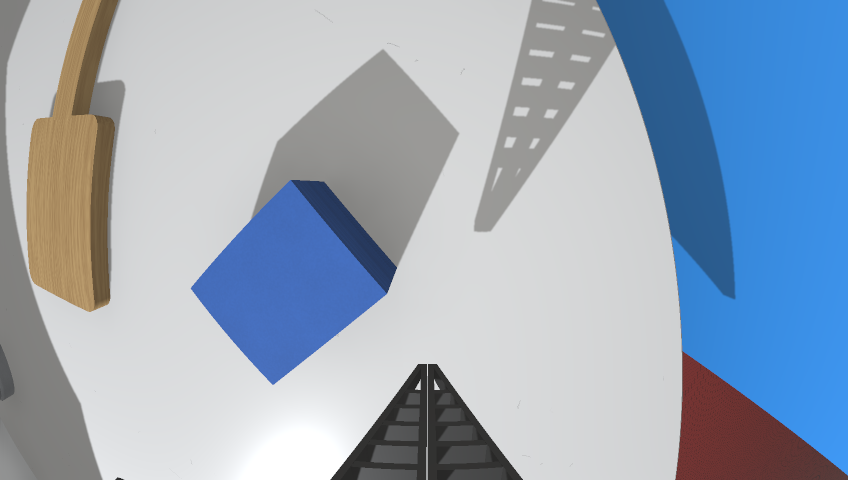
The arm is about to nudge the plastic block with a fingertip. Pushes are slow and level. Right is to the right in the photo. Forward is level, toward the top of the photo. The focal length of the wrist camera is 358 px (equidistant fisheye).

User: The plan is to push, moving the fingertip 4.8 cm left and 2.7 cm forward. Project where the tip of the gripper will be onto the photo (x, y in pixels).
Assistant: (289, 293)

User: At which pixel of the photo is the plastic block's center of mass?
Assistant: (296, 278)

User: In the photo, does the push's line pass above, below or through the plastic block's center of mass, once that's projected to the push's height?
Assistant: Through it

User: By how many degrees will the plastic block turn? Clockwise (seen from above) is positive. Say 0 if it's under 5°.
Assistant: 0

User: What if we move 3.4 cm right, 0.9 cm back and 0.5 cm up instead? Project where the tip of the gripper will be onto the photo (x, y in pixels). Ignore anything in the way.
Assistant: (524, 395)

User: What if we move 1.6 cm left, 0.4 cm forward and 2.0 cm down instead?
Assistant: (386, 335)

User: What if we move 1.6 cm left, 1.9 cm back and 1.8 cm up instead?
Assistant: (377, 440)

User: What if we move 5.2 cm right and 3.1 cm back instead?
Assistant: (556, 428)

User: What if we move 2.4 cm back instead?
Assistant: (427, 422)

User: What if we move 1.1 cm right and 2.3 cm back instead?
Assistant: (456, 421)
